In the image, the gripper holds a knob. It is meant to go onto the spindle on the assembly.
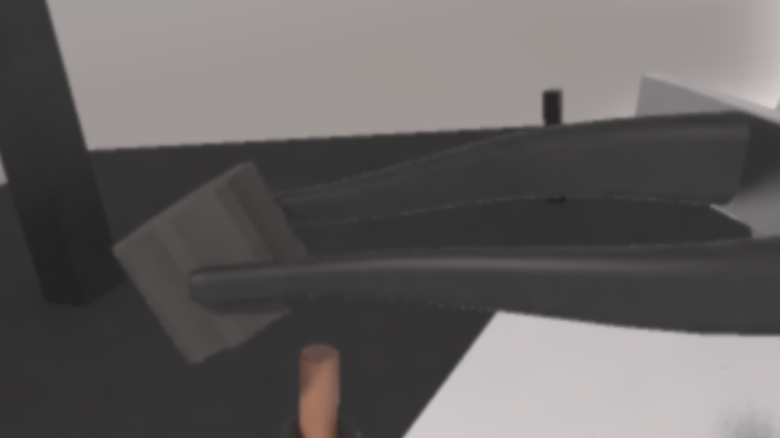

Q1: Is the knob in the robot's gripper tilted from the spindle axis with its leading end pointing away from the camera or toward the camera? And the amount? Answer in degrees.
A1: Toward, 10 degrees
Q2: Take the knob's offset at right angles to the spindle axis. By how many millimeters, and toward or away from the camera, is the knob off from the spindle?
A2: 5.2 mm toward the camera.
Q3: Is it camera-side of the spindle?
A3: Yes.
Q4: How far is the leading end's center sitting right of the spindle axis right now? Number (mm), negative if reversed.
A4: -11.8
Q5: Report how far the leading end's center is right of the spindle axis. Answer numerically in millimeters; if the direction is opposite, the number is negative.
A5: -11.8
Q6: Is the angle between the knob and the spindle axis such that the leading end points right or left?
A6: Right
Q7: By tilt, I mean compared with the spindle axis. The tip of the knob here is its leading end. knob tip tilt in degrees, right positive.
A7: 31
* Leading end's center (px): (251, 317)
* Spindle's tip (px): (318, 352)
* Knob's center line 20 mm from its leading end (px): (188, 218)
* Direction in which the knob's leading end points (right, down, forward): [0.52, 0.81, 0.26]
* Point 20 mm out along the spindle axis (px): (319, 248)
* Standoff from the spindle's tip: 9.7 mm
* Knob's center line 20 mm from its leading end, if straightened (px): (248, 205)
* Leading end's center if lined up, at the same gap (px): (319, 303)
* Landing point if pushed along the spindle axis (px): (253, 366)
